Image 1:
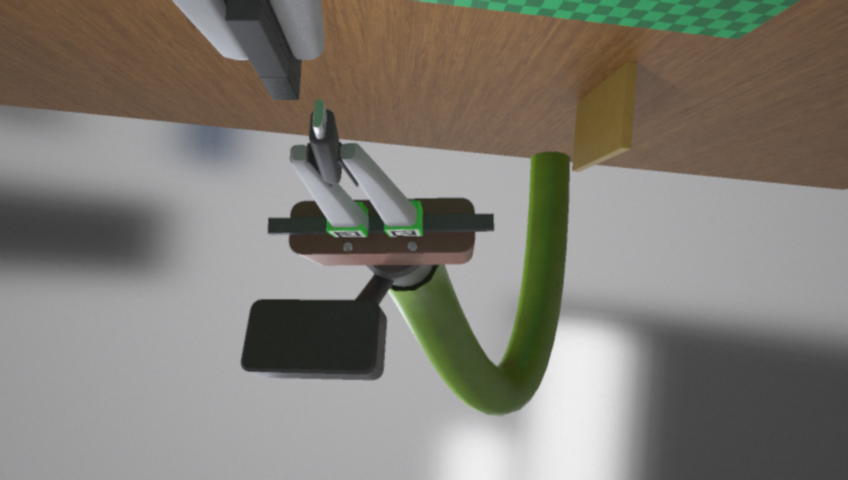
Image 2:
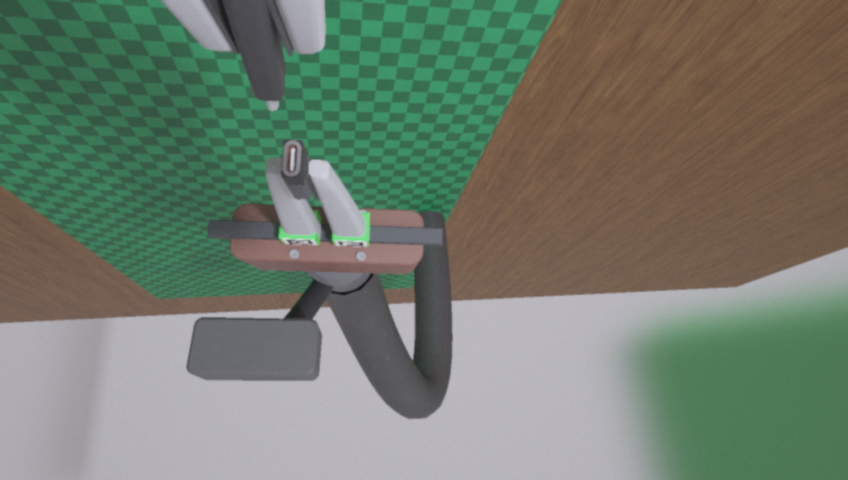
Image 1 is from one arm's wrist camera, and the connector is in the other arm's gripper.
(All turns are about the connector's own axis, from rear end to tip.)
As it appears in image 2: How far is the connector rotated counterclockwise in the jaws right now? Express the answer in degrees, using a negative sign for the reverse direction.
1.9
